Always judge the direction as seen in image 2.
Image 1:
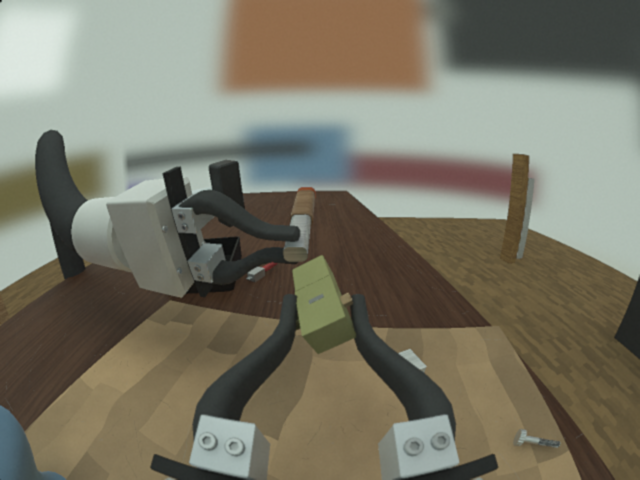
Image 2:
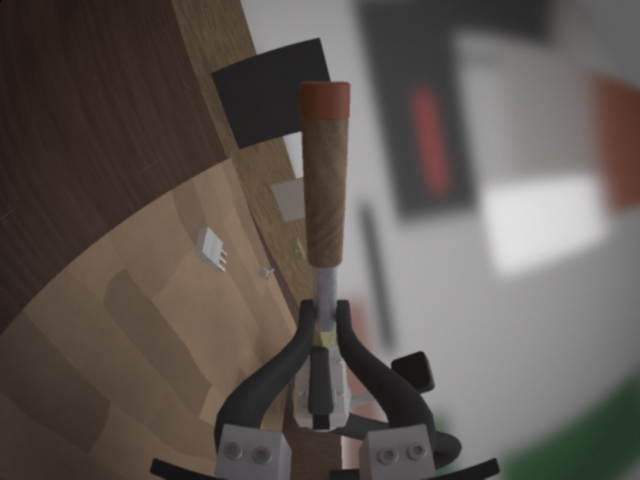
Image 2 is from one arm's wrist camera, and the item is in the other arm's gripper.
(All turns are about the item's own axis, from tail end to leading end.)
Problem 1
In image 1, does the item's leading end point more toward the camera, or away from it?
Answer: away

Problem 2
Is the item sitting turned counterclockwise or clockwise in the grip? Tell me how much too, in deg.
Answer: 25° clockwise

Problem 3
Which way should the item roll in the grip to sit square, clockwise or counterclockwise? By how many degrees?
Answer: 25° counterclockwise
